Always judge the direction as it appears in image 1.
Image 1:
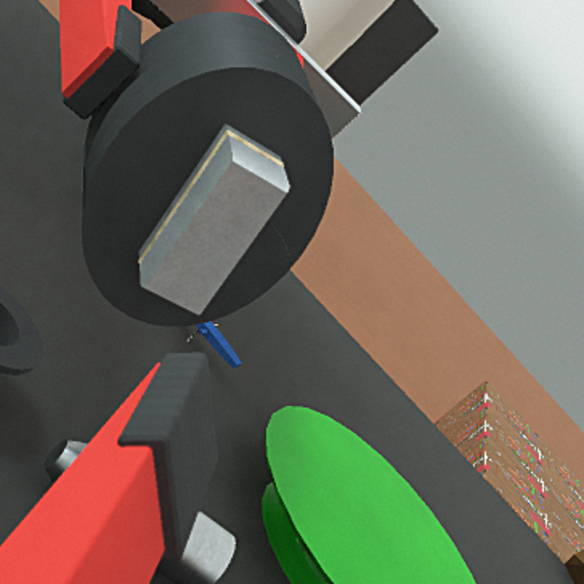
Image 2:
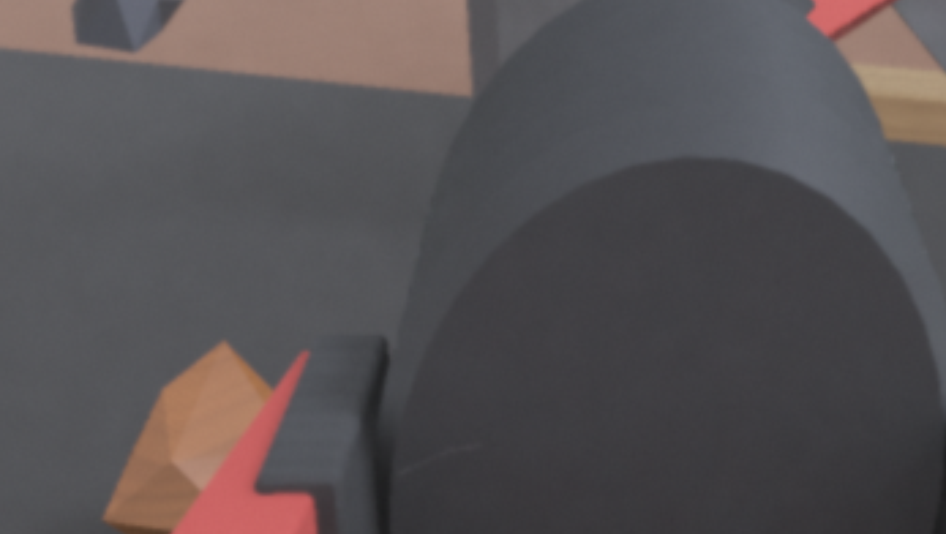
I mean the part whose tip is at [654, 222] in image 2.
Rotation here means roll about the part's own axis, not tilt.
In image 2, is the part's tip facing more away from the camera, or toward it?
Away
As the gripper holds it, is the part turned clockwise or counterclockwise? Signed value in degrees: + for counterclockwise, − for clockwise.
11
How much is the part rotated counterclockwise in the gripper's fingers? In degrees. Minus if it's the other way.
11
